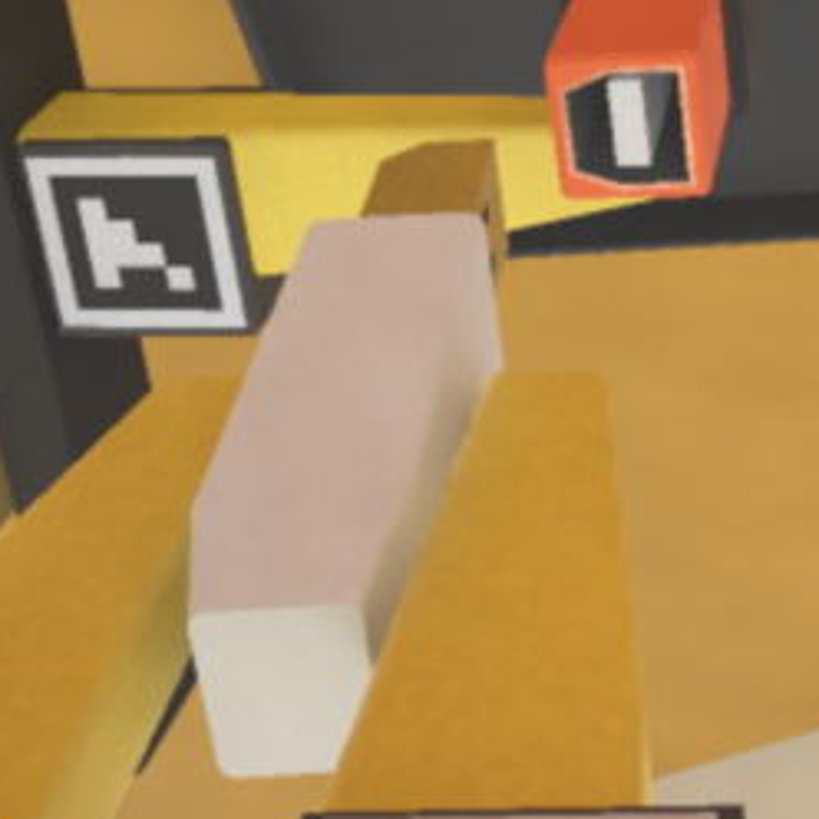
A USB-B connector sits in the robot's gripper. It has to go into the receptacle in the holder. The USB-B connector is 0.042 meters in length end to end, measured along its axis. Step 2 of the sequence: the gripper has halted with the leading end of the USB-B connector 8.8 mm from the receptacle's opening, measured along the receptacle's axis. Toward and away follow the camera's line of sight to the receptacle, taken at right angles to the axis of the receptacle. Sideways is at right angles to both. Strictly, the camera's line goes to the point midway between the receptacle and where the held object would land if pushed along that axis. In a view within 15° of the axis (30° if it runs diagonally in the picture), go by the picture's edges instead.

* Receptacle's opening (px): (627, 129)
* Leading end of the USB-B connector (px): (444, 193)
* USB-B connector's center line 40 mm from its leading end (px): (297, 665)
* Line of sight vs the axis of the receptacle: 29 deg
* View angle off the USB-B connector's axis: 34 deg
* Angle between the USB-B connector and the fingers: 5 deg

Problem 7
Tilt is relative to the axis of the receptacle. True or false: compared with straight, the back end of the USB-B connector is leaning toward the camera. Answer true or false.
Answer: false

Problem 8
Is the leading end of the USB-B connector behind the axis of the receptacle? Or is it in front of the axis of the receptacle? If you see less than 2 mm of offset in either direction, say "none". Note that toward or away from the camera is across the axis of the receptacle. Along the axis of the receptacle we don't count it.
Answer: Behind

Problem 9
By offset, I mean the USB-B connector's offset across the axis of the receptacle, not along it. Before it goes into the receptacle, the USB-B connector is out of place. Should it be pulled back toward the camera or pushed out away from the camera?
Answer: Pulled back

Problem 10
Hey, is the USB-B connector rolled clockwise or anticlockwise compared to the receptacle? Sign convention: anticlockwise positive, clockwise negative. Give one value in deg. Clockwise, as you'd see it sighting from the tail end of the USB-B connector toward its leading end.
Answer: -2

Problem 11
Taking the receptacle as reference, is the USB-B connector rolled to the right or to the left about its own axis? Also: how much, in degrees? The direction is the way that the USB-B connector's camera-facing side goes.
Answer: Right, 2 deg

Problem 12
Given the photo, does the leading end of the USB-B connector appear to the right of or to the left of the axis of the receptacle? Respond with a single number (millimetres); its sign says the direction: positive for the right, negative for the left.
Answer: -9.5

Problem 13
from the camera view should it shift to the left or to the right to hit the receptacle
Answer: to the right
